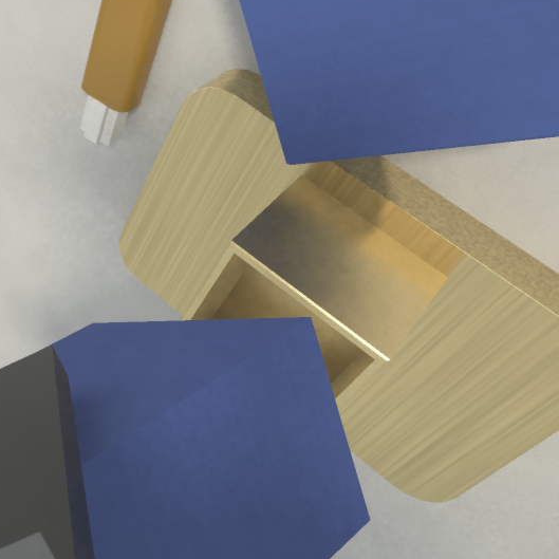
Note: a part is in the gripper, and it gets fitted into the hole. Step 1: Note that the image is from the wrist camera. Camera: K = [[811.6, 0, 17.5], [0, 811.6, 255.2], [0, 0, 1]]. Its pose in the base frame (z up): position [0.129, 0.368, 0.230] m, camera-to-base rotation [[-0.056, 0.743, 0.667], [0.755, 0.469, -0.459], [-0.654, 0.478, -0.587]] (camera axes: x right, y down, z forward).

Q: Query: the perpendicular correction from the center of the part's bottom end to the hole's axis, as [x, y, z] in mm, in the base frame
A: [29.4, -6.6, 0.0]
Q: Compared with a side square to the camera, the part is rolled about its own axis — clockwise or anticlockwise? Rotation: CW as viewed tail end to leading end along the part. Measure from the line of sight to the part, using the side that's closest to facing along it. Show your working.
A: Across its leading end, its midline runs from (188, 322) to (240, 489)
Square to the camera, that would run from (161, 332) to (271, 486)
So it's rolled about 28° clockwise
Final answer: Clockwise
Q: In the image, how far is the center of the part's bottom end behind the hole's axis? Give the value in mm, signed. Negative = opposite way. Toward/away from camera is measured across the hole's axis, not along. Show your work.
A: Leading end at (215, 406), hole at (248, 371)
Gap along the axis ≈ 39.9 mm
Pushed straight in, it lands at (307, 301)
Its miss has a component of 90.9 px toward the viewer
Scale that way ≈ 3.02 px/mm
Offset = 90.9 / 3.02 = 30.1 mm
Final answer: -30.1
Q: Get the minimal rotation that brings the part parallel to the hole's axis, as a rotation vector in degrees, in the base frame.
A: [-10, 5, 0]
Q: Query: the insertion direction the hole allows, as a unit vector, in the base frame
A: [0.00, 0.00, -1.00]
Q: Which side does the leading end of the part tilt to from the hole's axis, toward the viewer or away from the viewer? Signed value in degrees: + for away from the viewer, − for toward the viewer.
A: +3
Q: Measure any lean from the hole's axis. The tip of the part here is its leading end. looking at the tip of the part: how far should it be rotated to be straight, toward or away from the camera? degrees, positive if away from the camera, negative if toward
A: -3°
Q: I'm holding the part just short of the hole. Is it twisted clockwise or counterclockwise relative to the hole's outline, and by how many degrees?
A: Clockwise, 38 degrees.
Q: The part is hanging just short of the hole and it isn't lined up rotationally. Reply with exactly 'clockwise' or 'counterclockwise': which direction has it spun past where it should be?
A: clockwise
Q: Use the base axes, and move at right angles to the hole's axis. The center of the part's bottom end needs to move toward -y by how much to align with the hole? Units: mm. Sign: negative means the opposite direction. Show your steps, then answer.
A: Move to the right ≈ 0.3 mm, along [0.23, 0.97, 0.00]
Move away from the viewer ≈ 30.1 mm, along [0.97, -0.23, 0.00]
y: 0.3 × 0.97 + 30.1 × -0.23 = -6.6 mm
Final answer: +6.6
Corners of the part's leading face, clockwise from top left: (97, 324), (311, 319), (367, 513), (145, 470)
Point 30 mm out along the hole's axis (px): (184, 444)
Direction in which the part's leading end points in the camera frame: [0.77, -0.32, 0.55]
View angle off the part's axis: 49°
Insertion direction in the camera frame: [0.65, -0.48, 0.59]
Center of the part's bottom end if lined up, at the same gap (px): (160, 472)
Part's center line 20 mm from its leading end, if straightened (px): (158, 472)
